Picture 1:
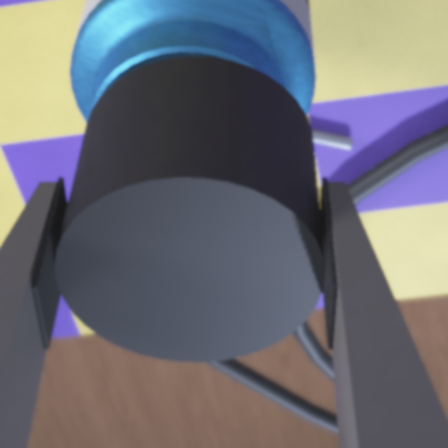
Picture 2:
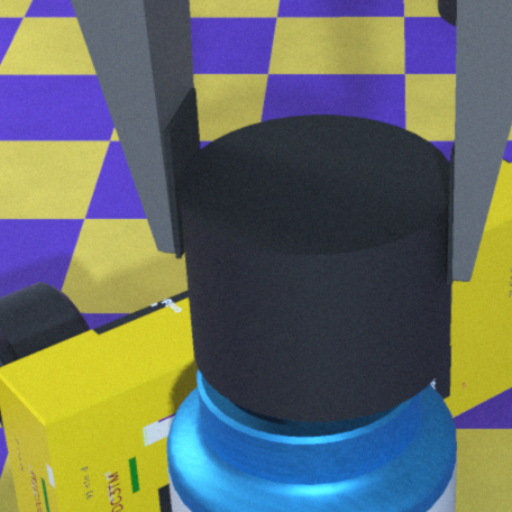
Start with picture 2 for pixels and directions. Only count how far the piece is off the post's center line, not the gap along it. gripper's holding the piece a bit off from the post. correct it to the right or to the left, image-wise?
to the left
